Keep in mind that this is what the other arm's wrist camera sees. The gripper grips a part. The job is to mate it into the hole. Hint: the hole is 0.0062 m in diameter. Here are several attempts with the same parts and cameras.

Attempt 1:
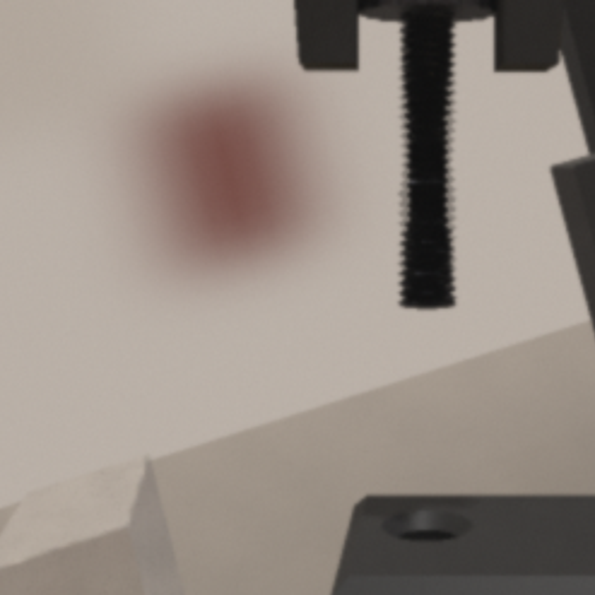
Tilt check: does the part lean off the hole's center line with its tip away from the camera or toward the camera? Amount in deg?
0 degrees
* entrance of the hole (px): x=427, y=525
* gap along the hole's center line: 21.2 mm

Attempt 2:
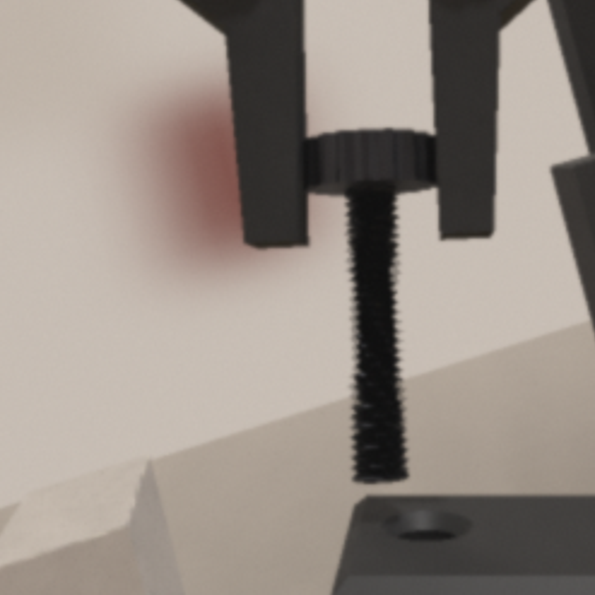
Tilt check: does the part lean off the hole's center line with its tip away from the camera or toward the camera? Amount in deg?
toward, 8 degrees
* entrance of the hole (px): x=427, y=525
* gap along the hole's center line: 3.6 mm

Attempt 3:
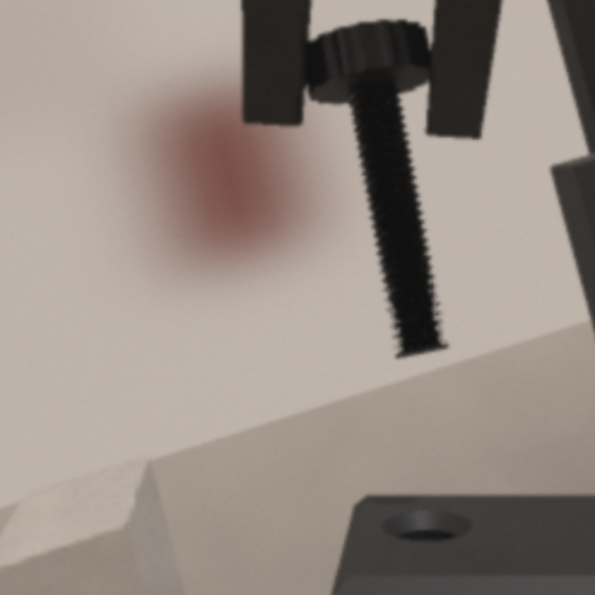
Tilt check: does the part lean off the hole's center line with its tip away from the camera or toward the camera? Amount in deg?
toward, 10 degrees
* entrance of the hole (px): x=427, y=525
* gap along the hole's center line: 15.6 mm

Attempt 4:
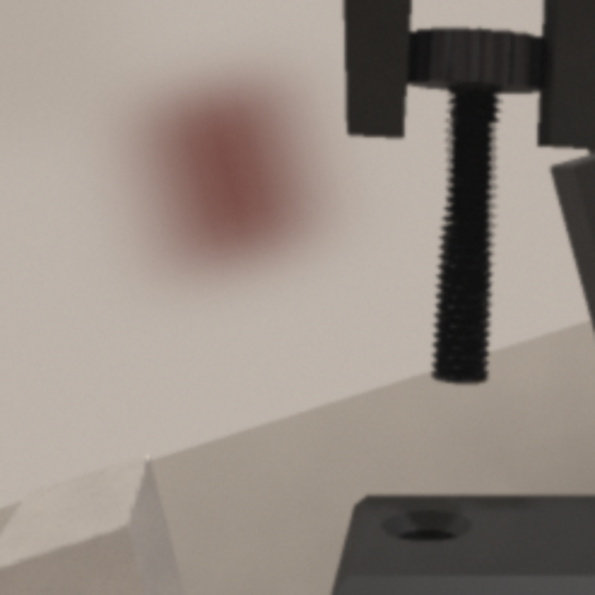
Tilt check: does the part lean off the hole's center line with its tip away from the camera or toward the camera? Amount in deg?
0 degrees
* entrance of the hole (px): x=427, y=525
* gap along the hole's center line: 13.8 mm

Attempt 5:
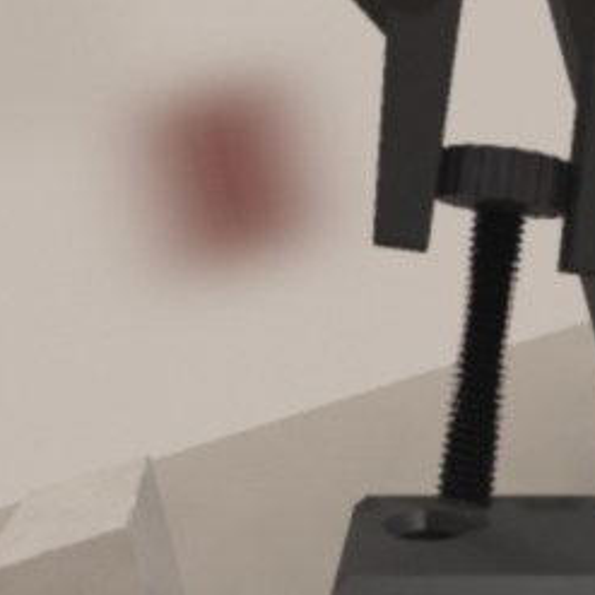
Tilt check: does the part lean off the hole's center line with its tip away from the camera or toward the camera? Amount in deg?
toward, 9 degrees
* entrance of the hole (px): x=427, y=525
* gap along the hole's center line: 2.0 mm

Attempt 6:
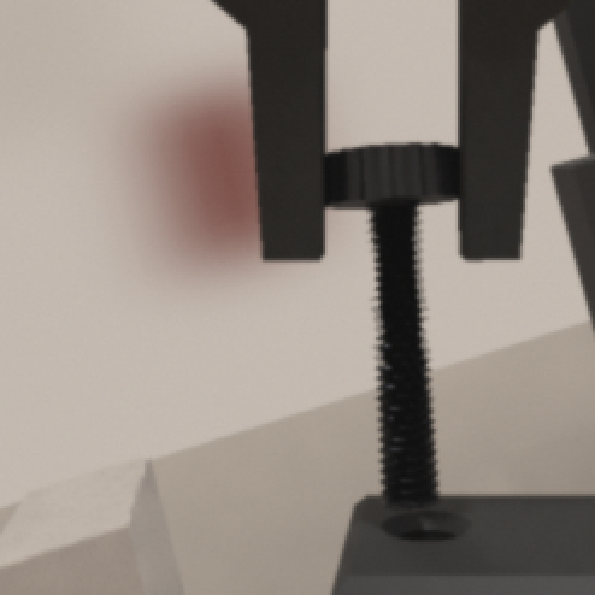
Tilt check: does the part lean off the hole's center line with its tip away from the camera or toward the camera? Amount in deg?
toward, 6 degrees
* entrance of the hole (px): x=427, y=525
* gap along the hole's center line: 2.1 mm

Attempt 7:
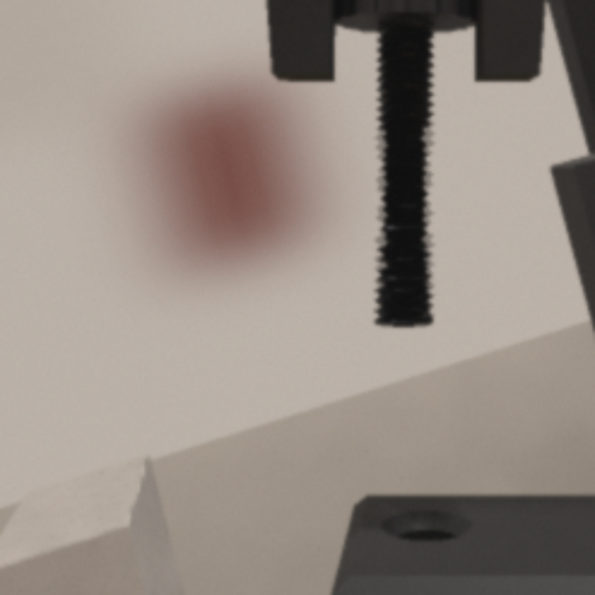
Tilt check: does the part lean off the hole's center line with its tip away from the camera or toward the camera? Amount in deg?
toward, 1 degree
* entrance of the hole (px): x=427, y=525
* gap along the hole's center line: 19.8 mm

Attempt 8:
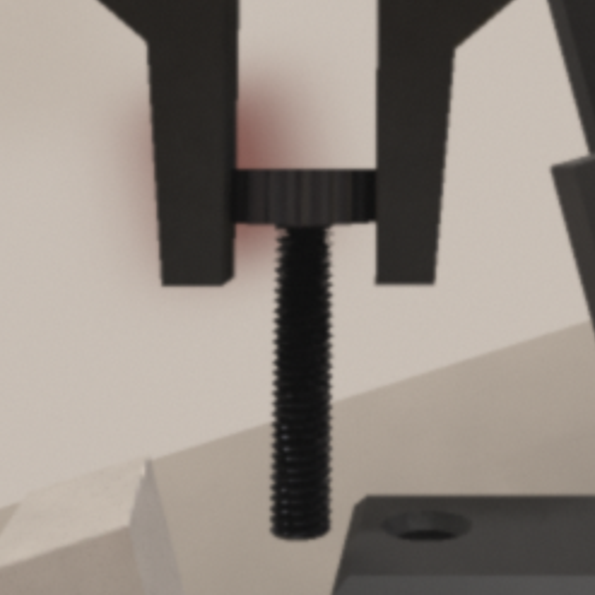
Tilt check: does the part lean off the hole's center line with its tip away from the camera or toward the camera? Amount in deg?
0 degrees
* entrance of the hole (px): x=427, y=525
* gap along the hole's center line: 0.2 mm
